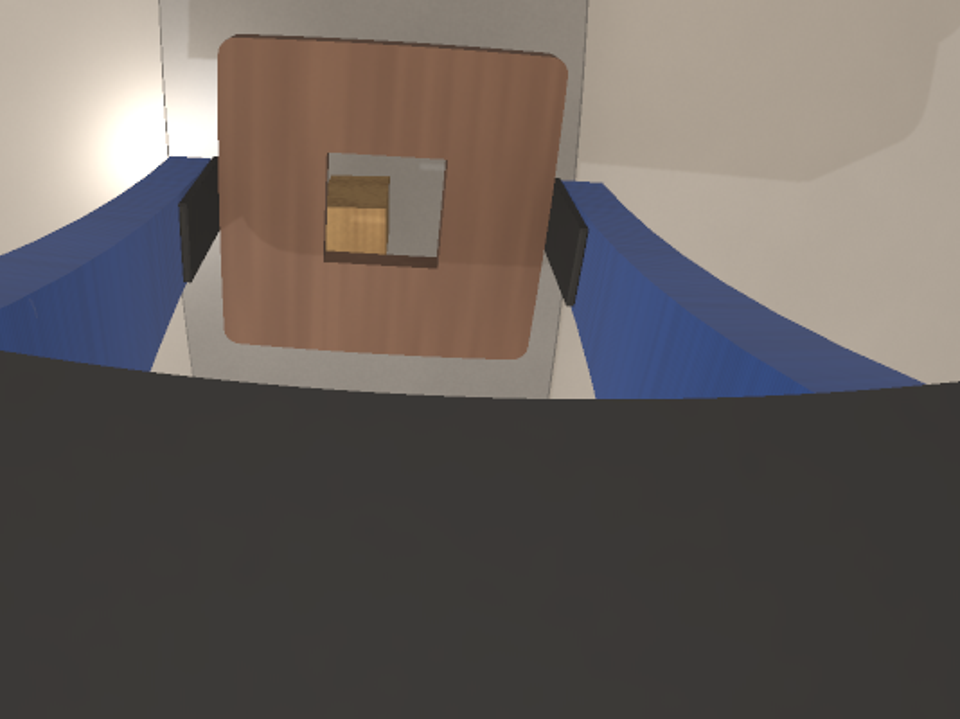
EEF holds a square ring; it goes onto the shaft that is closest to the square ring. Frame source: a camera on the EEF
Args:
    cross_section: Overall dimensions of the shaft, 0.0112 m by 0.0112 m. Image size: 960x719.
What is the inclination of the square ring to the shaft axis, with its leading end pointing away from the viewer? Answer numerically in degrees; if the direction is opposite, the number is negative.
-1

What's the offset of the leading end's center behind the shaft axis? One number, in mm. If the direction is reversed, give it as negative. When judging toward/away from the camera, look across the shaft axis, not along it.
-9.9

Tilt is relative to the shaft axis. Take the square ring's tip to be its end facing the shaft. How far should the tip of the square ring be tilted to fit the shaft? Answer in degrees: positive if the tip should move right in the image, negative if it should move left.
+2°

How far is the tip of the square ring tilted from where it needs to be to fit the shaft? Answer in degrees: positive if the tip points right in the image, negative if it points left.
-2°

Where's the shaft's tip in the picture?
[352, 238]

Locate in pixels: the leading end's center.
[384, 202]

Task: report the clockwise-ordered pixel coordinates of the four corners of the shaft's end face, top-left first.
[319, 207], [385, 208], [385, 269], [320, 267]

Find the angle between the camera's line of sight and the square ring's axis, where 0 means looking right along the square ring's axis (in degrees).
21

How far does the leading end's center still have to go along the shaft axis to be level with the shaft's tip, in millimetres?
6.5 mm

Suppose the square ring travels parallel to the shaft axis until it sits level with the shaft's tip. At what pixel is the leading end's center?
[386, 189]
